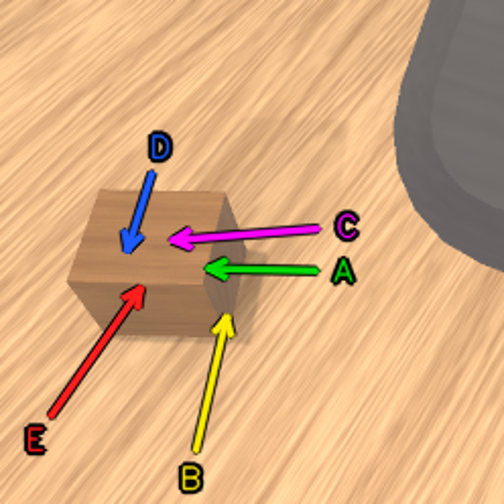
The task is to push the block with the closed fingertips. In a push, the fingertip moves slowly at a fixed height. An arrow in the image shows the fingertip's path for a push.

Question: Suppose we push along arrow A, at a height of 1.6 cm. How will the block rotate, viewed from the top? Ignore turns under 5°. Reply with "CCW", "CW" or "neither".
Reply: neither
